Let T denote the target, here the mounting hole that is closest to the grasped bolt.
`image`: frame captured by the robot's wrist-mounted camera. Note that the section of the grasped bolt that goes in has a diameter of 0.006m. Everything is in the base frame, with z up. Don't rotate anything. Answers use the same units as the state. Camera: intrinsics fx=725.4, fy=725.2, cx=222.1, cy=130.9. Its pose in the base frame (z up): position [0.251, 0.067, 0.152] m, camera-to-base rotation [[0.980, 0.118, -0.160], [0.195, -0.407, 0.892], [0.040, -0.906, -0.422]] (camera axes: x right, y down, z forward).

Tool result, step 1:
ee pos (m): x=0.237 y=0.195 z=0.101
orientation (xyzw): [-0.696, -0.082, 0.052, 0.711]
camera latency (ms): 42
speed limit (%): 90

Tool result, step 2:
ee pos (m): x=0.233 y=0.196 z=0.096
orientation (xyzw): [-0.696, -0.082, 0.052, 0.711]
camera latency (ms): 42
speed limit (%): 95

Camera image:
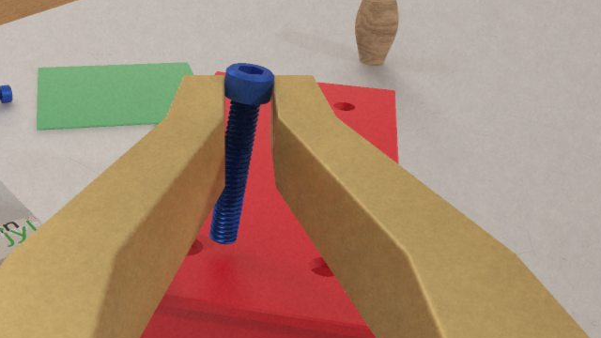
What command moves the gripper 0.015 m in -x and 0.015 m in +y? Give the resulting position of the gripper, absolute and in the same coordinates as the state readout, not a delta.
x=0.218 y=0.211 z=0.096

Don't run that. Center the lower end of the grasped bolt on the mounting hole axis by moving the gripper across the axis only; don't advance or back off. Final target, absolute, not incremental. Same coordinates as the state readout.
x=0.226 y=0.196 z=0.096
